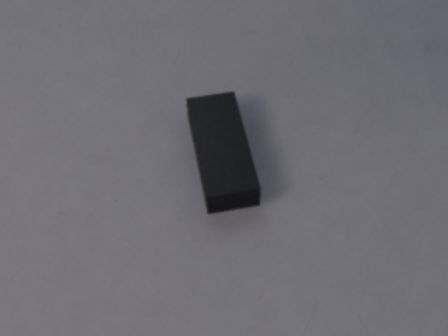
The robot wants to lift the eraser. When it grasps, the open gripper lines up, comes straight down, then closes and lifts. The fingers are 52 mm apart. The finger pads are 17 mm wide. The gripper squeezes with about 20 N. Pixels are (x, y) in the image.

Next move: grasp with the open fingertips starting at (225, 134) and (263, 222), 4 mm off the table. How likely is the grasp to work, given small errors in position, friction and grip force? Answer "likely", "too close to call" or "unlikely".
unlikely
